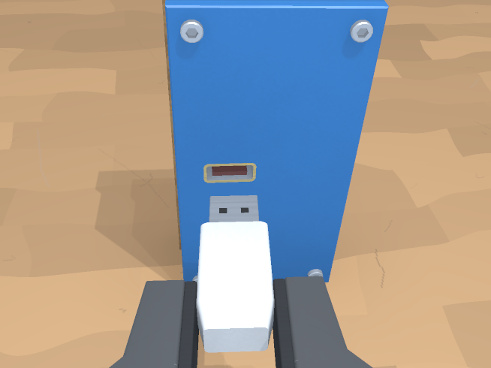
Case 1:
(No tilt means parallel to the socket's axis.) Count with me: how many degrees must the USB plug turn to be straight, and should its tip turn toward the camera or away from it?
3 degrees, toward the camera.

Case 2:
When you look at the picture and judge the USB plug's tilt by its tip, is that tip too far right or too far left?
The tip is too far right.
